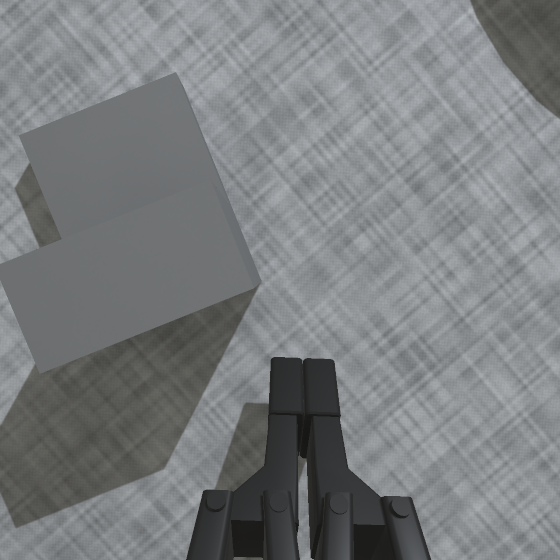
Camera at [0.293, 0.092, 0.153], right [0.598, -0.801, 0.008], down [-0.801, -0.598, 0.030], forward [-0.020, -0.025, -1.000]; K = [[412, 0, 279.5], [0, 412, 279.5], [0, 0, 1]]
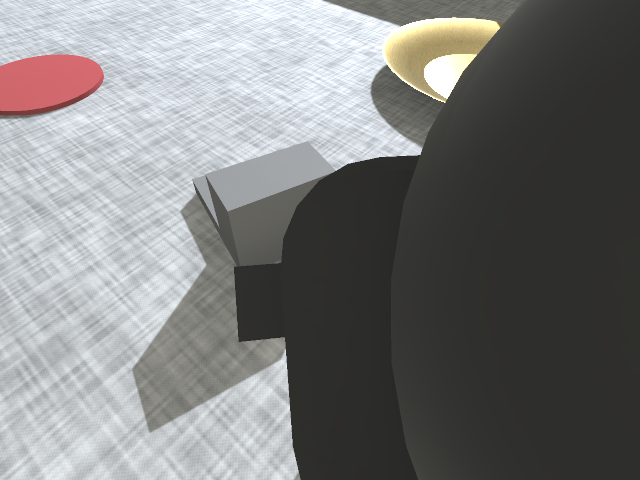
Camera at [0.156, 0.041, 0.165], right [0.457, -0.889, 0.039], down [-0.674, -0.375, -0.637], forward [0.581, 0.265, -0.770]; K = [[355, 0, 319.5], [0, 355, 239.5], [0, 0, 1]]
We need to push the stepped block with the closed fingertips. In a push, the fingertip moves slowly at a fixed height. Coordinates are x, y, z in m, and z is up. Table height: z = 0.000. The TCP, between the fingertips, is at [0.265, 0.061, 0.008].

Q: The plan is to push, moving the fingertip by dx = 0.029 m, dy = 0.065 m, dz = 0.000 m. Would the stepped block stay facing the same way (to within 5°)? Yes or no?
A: No

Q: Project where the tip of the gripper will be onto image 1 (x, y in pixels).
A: [200, 205]

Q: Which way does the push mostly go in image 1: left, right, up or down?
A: up

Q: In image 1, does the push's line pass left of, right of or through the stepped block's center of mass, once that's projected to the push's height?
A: Right of it
